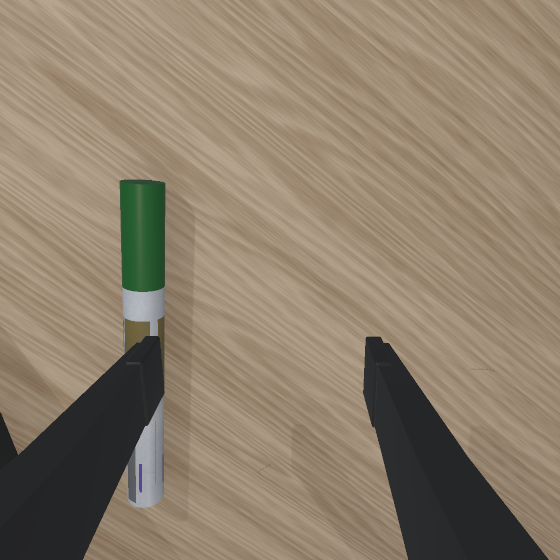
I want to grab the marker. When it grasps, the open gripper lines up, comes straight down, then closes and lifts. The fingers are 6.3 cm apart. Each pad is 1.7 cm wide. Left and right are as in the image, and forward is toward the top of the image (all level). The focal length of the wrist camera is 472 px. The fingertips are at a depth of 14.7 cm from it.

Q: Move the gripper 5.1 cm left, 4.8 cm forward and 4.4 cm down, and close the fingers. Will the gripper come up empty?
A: No.

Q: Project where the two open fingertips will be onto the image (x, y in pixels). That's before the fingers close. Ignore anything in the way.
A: [50, 194] and [217, 193]

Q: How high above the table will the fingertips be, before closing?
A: 0.6 cm

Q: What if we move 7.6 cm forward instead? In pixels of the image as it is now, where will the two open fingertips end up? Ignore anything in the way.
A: [142, 108] and [378, 105]

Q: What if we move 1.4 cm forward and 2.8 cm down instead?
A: [180, 295] and [355, 295]

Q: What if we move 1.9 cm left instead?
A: [103, 364] and [303, 364]
